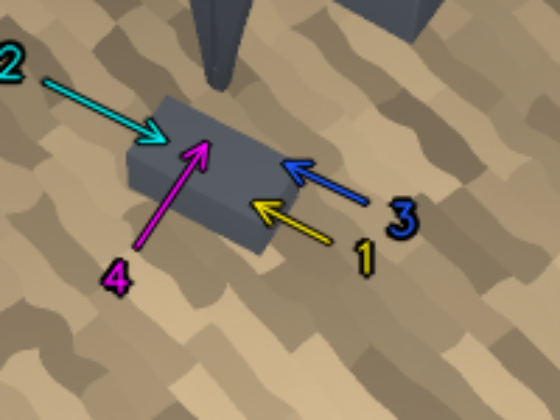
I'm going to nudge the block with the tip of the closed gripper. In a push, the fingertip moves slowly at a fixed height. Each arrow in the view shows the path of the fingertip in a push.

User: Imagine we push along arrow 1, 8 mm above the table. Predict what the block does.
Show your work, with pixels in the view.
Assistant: The push goes from (329, 242) to (255, 203).
In the view, it goes mostly left.
The center of mass is at (213, 175). Projected to the push's height, it's at (213, 181).
The push's line passes through the center of mass.
Pushing left, through the center of mass, slides it with almost no turn.
Answer: It slides along with almost no turn.
